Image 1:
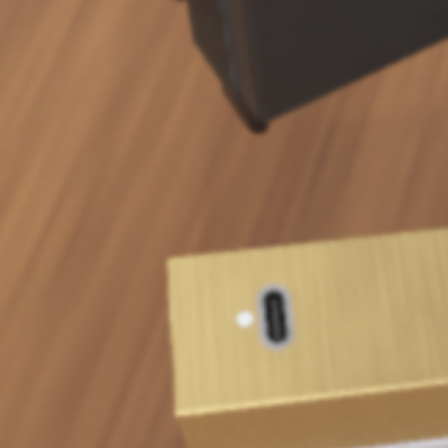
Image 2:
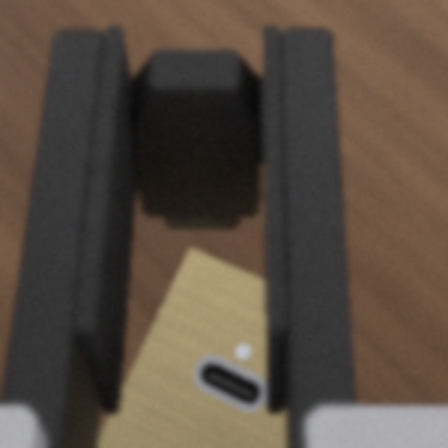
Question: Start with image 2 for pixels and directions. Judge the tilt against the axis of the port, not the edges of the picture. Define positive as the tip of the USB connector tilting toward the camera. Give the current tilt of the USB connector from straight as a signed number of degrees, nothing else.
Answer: -2

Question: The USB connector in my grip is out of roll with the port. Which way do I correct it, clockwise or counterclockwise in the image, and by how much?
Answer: Clockwise, by 24°.

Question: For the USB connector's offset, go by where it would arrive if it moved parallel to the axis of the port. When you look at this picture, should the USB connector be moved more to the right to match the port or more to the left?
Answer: right
